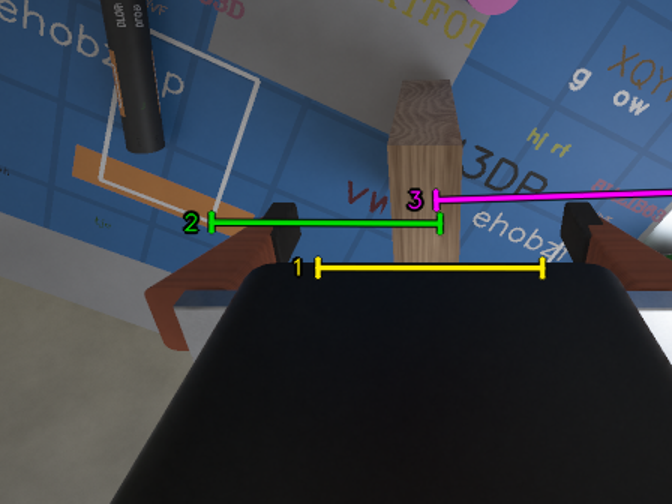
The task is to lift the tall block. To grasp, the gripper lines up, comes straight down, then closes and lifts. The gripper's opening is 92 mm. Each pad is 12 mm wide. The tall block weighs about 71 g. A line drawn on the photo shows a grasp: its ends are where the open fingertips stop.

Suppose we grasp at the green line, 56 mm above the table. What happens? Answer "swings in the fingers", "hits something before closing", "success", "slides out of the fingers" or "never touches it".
hits something before closing
